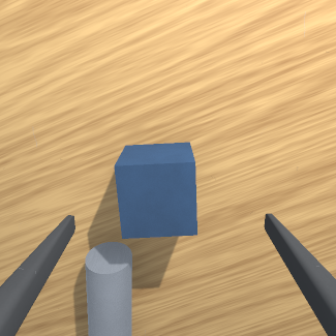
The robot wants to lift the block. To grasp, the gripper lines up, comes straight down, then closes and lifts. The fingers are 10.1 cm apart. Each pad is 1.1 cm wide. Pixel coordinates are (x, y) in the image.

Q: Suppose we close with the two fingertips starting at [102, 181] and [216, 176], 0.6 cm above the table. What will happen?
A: It's held firmly, and lifts cleanly.
